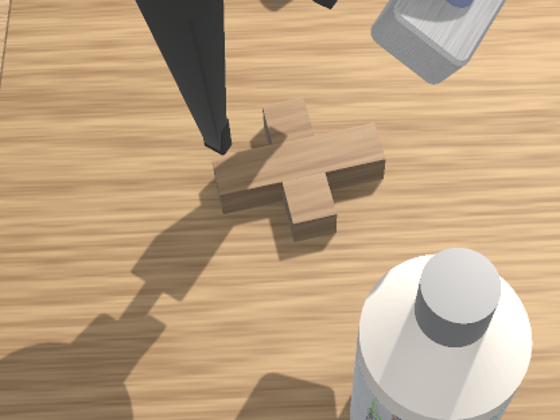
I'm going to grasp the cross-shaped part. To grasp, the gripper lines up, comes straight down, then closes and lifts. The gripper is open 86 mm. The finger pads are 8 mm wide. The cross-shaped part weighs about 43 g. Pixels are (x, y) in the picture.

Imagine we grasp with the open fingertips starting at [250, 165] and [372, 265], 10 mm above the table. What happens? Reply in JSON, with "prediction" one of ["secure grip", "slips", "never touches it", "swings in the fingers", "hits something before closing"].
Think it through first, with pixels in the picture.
Way in: a finger hits the cross-shaped part at [241, 159].
Answer: {"prediction": "hits something before closing"}
